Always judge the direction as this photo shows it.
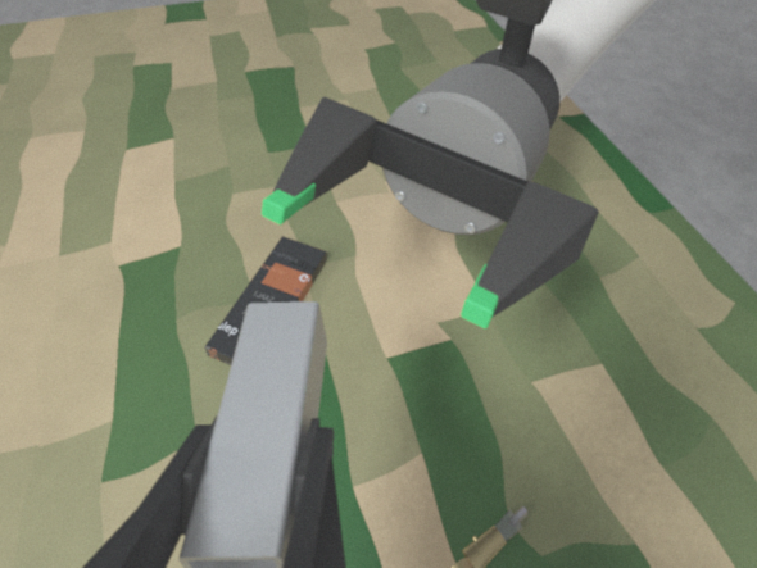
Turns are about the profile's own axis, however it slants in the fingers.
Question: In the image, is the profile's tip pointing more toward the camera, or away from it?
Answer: Away
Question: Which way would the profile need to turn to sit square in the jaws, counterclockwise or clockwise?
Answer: Clockwise
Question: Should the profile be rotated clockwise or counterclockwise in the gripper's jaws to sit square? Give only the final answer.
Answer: Clockwise
